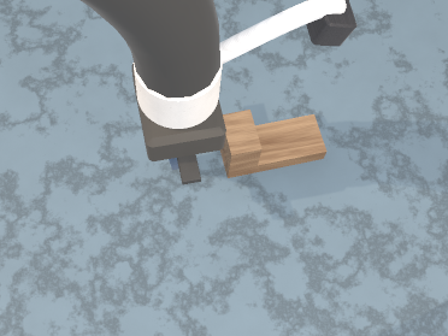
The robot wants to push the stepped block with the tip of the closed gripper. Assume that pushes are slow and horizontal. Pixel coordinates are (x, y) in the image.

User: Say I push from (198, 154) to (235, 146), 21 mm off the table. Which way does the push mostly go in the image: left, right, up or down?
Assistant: right

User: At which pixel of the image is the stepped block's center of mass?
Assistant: (259, 144)

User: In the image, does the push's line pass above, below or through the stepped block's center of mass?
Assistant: Through it

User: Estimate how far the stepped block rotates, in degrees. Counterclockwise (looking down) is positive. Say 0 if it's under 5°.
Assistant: 0
